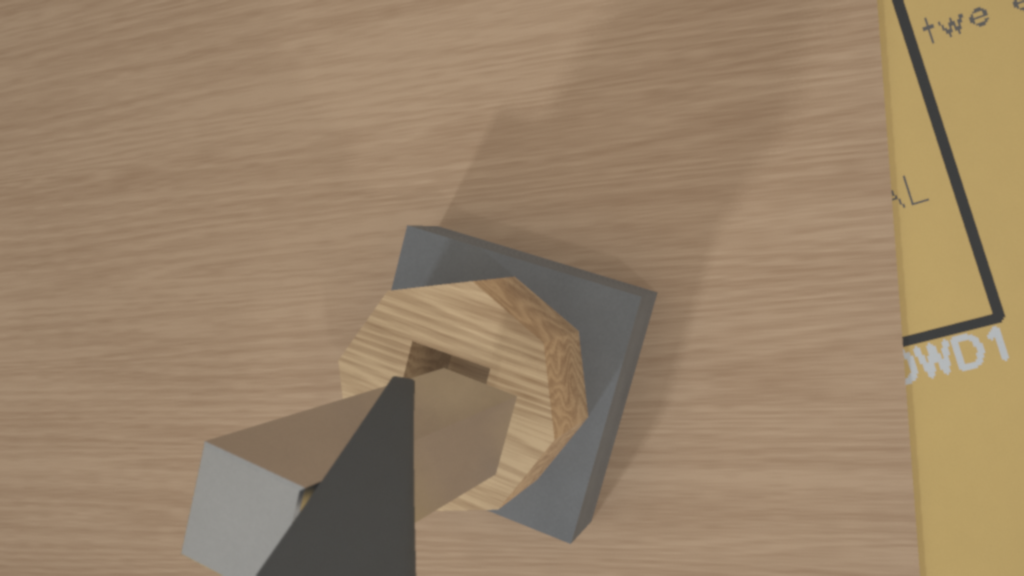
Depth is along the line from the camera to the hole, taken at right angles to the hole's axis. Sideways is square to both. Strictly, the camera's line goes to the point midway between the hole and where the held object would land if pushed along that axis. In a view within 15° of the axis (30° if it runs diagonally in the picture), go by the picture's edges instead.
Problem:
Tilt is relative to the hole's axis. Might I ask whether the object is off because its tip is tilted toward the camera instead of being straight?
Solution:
Yes
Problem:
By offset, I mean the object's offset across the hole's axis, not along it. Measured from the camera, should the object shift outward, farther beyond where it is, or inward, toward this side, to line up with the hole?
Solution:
Outward
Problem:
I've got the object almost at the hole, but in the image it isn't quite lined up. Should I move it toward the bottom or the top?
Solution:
top
